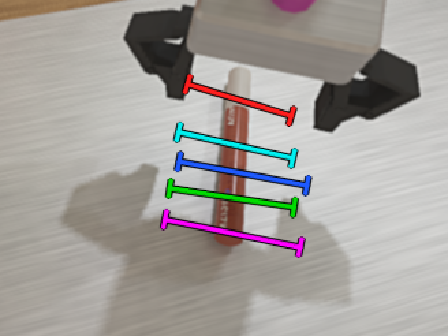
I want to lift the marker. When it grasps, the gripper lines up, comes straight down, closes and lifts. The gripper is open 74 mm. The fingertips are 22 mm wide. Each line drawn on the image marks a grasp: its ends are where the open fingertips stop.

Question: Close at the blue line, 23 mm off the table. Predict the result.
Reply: The fingers miss it, and close on air.
